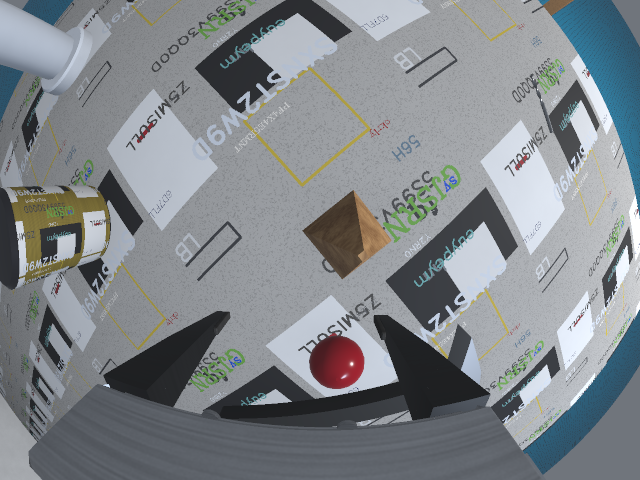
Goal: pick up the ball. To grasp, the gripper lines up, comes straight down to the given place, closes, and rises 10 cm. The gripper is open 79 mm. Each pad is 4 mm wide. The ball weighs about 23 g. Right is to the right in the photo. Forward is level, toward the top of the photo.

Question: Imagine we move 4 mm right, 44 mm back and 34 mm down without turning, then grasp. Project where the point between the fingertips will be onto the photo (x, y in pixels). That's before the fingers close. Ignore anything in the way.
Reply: (310, 351)

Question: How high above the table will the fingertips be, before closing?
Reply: 24 mm

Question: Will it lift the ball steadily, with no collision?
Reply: No.
